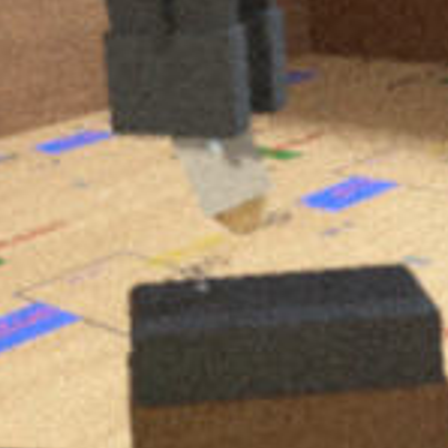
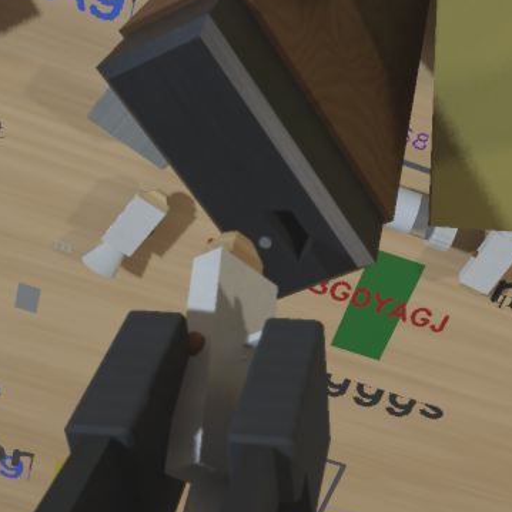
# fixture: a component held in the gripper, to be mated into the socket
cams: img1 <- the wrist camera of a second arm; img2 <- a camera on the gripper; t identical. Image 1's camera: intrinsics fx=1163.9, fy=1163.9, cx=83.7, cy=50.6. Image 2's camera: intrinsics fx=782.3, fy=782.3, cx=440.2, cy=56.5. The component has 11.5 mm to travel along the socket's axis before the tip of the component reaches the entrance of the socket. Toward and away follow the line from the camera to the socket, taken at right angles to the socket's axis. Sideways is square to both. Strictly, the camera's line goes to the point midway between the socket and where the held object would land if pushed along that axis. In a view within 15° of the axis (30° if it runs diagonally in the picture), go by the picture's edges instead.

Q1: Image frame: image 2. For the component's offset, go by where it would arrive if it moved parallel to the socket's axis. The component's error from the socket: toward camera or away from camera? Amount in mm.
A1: Toward camera, 5.6 mm.
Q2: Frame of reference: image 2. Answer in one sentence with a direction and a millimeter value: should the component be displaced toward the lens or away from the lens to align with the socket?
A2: It should be displaced 5.6 mm away from the lens.
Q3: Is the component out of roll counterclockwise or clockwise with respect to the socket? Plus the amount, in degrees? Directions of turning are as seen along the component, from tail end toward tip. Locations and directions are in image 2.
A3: 1° counterclockwise
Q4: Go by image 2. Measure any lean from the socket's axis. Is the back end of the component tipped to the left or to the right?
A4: right
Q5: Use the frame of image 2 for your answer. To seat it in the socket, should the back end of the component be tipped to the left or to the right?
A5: left
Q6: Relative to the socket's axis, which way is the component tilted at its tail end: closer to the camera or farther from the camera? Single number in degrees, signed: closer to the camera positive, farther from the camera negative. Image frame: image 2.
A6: -12
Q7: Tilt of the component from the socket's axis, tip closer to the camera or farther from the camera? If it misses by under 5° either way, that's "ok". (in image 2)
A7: closer
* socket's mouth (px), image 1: (204, 299)
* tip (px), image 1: (251, 229)
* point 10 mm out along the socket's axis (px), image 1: (199, 242)
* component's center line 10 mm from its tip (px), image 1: (228, 176)
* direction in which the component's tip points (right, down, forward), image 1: [0.41, 0.90, 0.15]
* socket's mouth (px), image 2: (291, 231)
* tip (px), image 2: (239, 238)
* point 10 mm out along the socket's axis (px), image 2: (276, 274)
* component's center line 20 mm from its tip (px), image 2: (228, 373)
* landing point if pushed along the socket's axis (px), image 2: (260, 191)
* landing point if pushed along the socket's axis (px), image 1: (256, 294)
